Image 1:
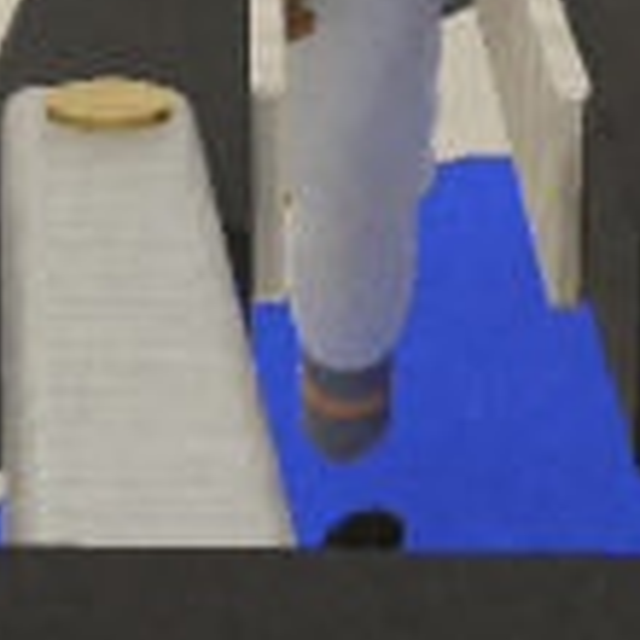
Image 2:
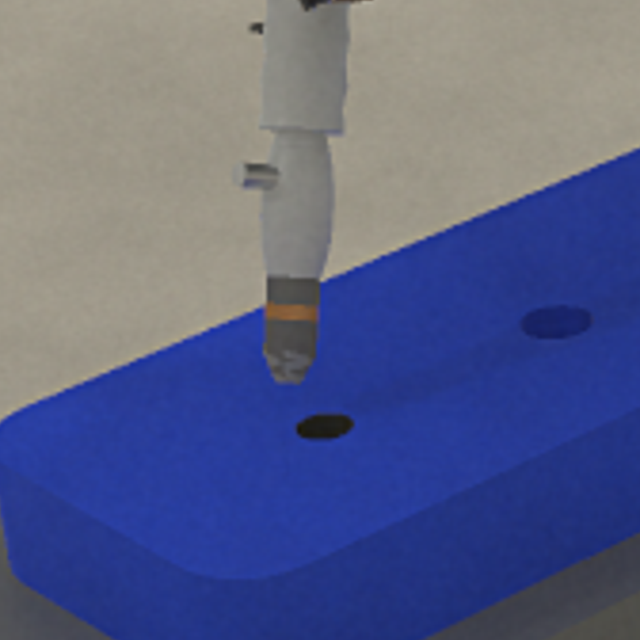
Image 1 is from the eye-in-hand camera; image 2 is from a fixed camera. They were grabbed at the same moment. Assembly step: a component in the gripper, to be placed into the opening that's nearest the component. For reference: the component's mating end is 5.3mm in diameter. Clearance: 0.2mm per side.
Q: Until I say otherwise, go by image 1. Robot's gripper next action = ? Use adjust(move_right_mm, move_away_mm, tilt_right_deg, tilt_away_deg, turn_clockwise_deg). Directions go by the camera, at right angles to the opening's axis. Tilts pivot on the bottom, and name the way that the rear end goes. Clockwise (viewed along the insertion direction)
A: adjust(-2.1, -2.4, -20, 20, 0)
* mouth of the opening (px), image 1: (358, 545)
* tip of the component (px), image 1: (342, 448)
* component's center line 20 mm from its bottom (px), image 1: (352, 224)
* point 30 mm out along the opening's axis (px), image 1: (137, 173)
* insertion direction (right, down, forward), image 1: [0.42, 0.80, 0.42]
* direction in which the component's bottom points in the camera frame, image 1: [-0.01, 0.78, 0.63]
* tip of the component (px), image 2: (288, 383)
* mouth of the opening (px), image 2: (324, 426)
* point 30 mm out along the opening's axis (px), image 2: (289, 153)
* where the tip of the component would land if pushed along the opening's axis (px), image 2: (293, 425)
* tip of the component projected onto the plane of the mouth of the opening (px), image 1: (375, 504)
